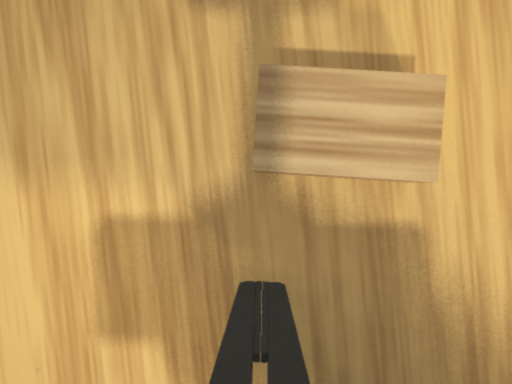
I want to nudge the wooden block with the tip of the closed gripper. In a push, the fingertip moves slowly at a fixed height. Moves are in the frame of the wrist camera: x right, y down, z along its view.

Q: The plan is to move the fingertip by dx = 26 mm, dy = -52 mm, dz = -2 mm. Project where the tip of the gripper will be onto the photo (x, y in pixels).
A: (328, 152)

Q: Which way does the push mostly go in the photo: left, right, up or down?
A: up

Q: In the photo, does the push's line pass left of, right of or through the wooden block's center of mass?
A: Through it

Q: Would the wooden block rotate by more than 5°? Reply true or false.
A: false
